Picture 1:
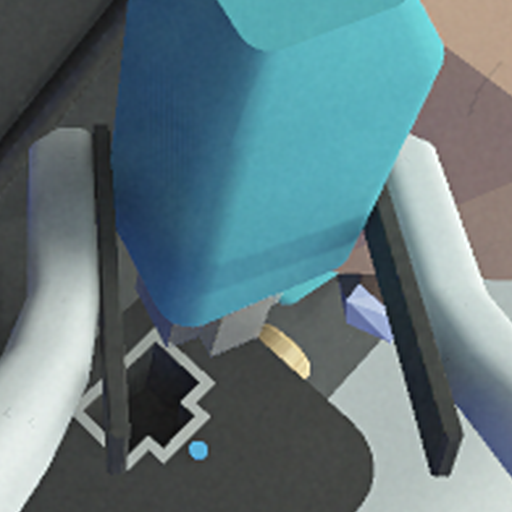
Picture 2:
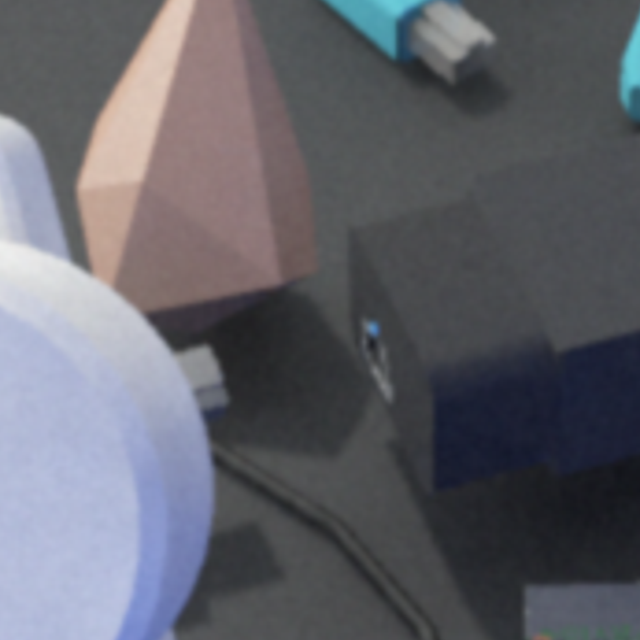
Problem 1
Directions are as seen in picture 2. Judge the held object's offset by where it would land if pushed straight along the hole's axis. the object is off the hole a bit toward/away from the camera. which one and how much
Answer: toward, 1 mm
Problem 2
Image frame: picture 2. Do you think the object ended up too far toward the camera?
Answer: Yes
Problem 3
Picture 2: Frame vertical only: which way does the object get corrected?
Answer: Toward the bottom
